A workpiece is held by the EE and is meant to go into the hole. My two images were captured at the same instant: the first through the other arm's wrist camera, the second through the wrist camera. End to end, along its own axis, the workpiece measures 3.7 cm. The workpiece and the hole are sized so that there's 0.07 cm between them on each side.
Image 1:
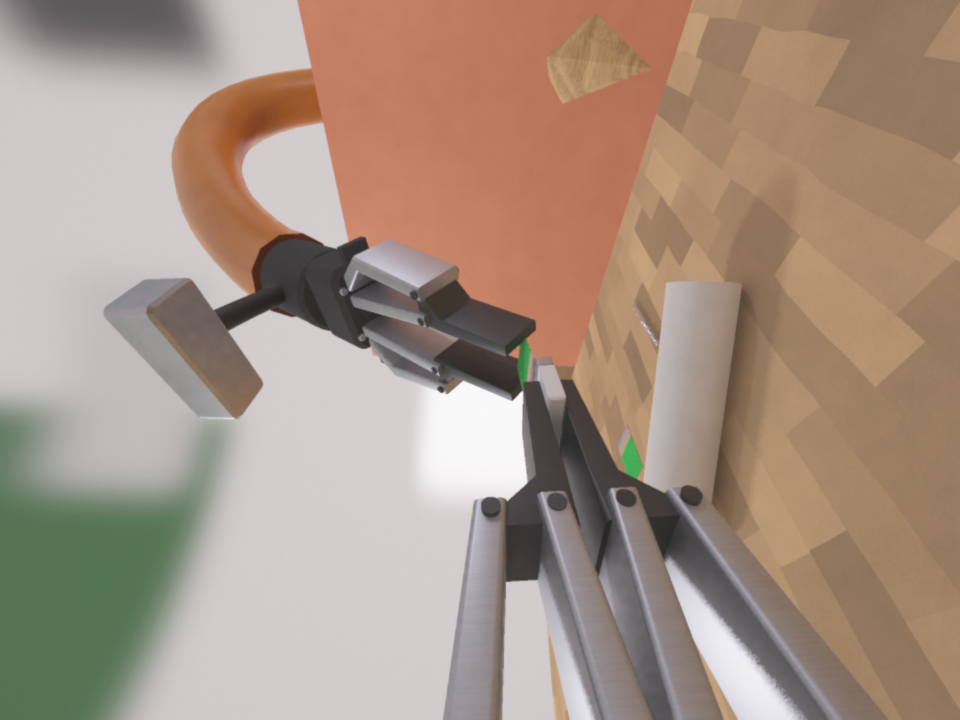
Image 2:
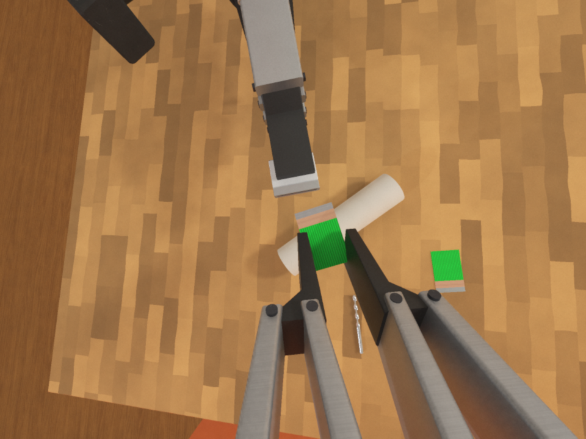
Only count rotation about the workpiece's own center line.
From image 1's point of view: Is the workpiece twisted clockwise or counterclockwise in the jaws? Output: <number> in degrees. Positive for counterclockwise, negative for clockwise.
-11.8

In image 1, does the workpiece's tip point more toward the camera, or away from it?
Toward
